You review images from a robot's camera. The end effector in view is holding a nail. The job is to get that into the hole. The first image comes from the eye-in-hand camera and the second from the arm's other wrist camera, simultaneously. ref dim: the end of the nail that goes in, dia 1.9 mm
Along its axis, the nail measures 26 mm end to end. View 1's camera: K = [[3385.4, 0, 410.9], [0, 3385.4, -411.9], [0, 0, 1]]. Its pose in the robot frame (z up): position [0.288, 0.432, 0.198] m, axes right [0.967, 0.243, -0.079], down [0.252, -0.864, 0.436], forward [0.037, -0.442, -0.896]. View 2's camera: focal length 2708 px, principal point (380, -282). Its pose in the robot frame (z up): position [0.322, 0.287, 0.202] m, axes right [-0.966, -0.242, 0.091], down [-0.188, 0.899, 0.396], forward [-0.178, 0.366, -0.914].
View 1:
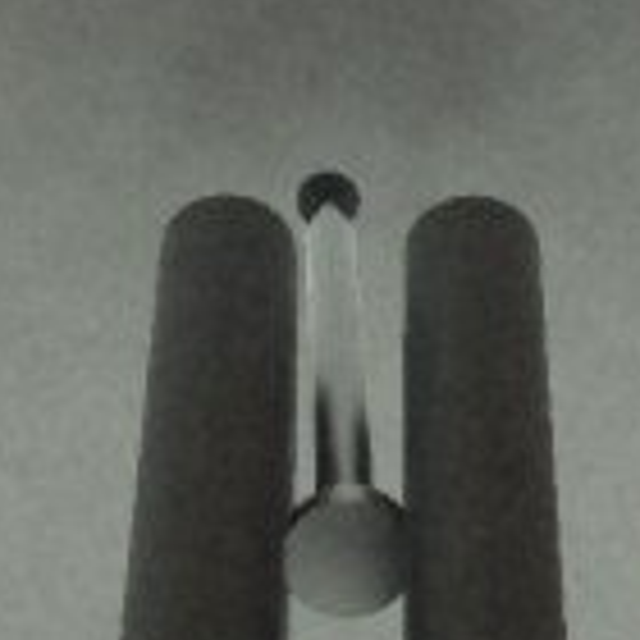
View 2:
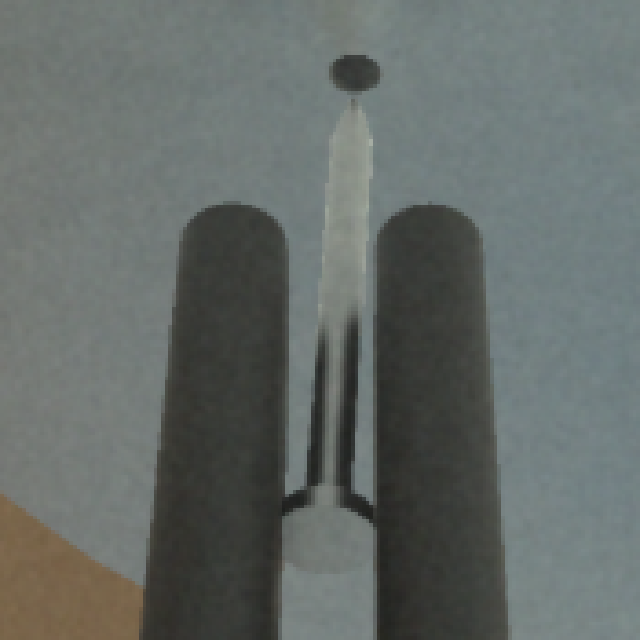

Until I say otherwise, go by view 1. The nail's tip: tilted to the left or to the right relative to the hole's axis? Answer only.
Left
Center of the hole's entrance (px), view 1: (328, 201)
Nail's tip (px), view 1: (328, 204)
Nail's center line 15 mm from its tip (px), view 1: (339, 389)
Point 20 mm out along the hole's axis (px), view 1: (323, 443)
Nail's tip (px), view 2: (354, 98)
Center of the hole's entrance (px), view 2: (355, 73)
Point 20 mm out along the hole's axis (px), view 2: (350, 397)
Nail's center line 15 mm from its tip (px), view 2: (339, 332)
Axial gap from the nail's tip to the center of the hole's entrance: 1 mm
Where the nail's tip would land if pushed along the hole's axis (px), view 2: (355, 80)
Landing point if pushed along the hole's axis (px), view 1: (328, 191)
